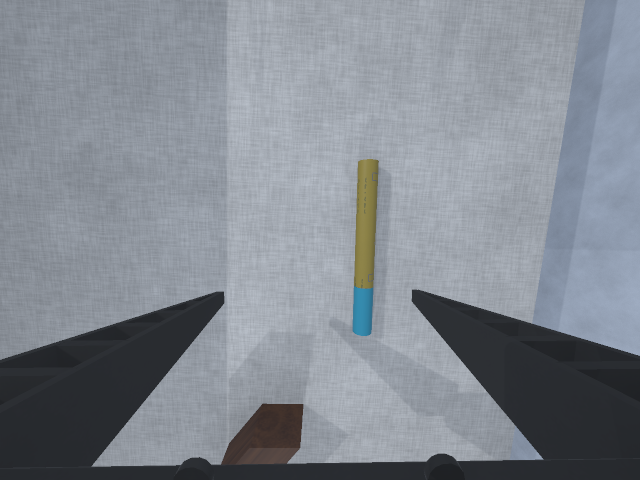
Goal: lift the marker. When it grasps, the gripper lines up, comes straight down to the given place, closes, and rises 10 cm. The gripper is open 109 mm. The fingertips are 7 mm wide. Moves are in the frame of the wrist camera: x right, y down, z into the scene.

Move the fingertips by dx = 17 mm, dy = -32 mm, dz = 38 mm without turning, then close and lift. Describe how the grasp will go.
The fingers miss it, and close on air.

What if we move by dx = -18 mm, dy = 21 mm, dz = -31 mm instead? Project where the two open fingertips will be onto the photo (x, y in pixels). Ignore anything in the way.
[151, 364] and [400, 361]
